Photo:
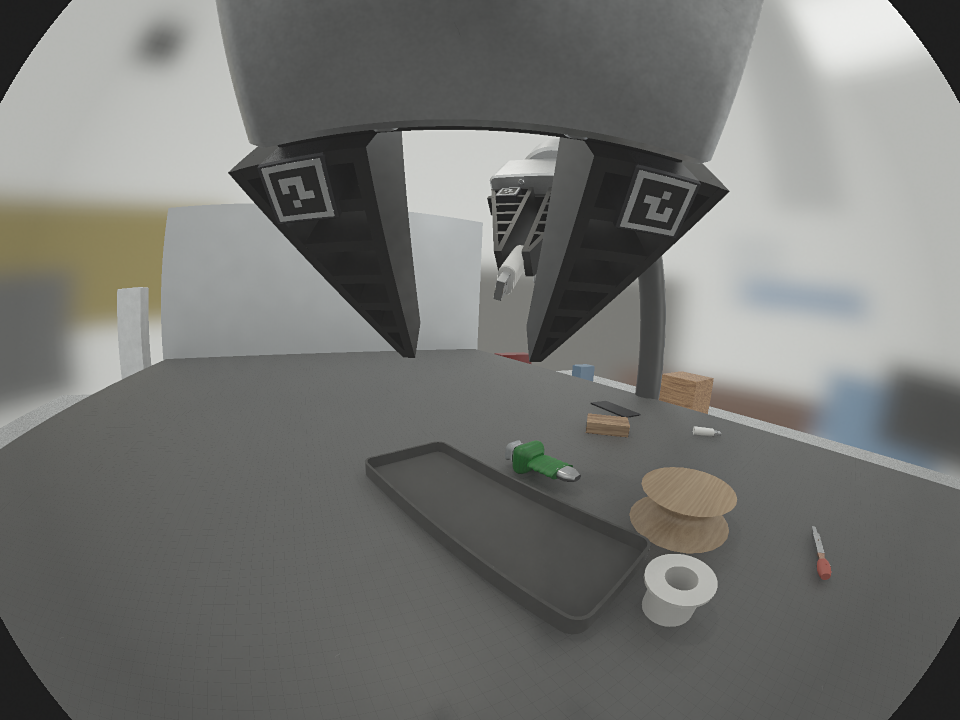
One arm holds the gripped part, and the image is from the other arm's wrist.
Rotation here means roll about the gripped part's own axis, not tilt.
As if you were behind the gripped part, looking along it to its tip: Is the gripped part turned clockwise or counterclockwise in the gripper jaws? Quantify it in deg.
Counterclockwise, 17 deg

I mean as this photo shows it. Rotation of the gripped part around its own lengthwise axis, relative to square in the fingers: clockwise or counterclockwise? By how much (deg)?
Clockwise, 17 deg

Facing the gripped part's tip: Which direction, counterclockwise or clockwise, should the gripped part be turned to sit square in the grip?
Counterclockwise

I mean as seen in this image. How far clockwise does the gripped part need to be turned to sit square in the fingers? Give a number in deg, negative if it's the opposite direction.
-17
